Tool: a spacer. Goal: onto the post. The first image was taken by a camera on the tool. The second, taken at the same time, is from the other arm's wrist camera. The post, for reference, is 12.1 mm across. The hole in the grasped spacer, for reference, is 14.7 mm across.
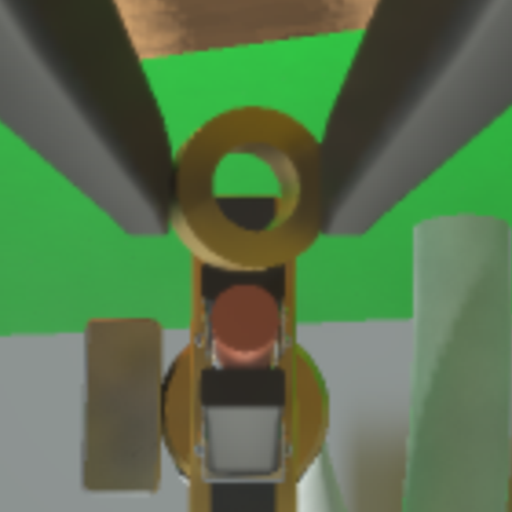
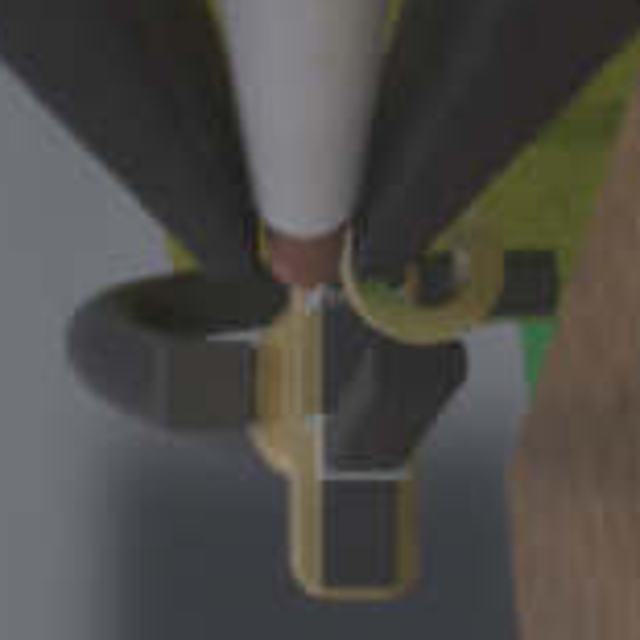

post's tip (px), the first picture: (245, 318)
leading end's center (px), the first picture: (240, 194)
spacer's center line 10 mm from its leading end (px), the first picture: (256, 187)
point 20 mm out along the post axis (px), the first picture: (245, 297)
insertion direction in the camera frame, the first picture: [0.01, 0.18, 0.98]
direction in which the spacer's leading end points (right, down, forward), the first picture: [-0.26, 0.04, 0.97]
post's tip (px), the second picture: (305, 252)
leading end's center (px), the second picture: (428, 266)
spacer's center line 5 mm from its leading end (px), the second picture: (421, 264)
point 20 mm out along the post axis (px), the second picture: (305, 276)
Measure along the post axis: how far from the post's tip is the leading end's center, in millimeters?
Hard to tell at this size: roughly 1 to 21 mm. A closer look would settle it.
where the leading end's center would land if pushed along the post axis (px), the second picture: (432, 258)
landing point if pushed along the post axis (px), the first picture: (240, 204)
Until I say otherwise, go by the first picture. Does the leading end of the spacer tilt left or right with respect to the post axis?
left
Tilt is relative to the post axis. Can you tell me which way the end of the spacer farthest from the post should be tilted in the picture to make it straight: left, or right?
Left
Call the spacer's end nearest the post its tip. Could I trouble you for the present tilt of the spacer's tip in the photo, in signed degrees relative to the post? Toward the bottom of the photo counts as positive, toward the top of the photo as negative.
-8°
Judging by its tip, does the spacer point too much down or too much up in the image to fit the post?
up
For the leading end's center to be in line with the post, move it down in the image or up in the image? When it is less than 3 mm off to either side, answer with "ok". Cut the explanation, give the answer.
down
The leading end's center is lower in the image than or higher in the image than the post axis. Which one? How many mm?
higher, 21 mm
